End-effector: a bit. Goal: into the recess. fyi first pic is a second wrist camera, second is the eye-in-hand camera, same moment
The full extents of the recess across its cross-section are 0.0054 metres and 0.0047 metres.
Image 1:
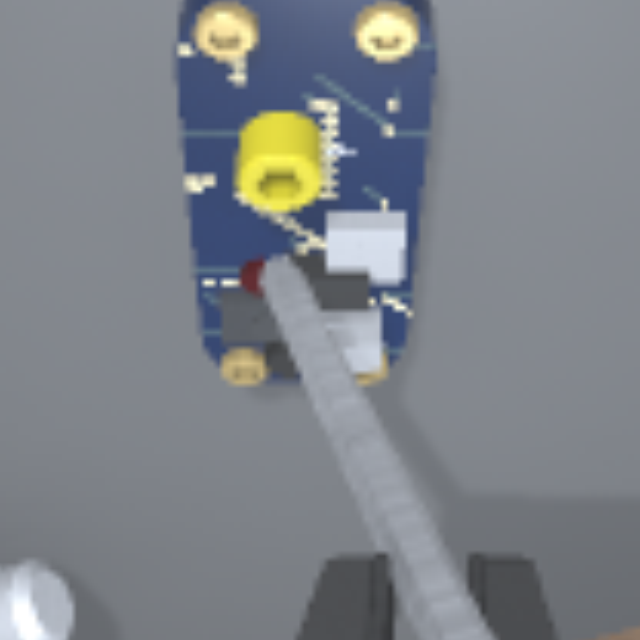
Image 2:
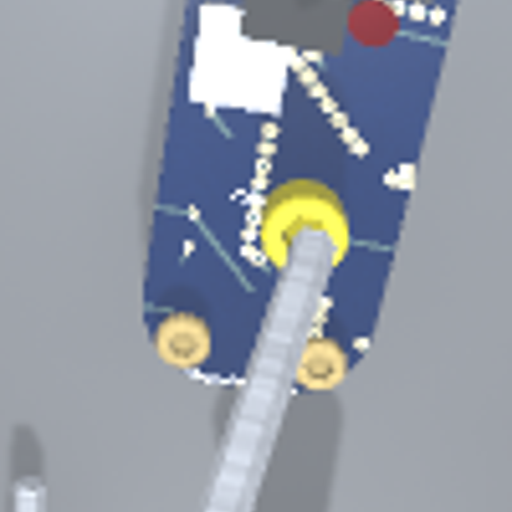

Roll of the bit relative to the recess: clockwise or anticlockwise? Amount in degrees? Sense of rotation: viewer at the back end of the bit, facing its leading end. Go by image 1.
Can't tell exactly from this view: probably between 7.0 degrees clockwise and 24.0 degrees anticlockwise. A closer look or another angle would help.
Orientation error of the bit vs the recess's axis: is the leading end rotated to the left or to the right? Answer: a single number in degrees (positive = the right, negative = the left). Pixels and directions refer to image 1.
-10.0
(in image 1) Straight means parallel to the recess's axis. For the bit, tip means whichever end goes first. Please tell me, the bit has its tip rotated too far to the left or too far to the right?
Too far to the left.
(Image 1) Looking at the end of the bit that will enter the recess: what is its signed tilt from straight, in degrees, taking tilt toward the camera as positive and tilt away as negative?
-32.0°
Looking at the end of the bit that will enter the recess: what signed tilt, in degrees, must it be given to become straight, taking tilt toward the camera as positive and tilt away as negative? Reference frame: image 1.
32.0°
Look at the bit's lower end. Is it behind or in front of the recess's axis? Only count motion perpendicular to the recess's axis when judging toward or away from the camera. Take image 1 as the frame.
Behind
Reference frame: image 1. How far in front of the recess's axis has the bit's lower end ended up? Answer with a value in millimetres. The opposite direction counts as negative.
-3
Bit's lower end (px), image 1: x=279, y=274
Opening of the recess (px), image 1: x=280, y=185
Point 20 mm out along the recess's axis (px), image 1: x=279, y=342
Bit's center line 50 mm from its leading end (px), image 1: x=398, y=520
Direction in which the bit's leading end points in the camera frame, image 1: [-0.31, -0.44, 0.84]
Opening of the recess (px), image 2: x=305, y=237
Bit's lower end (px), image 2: x=316, y=240
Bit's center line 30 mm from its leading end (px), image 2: x=229, y=497
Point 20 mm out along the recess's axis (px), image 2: x=314, y=312
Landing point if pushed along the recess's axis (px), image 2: x=311, y=210
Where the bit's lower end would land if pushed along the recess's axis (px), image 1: x=280, y=204
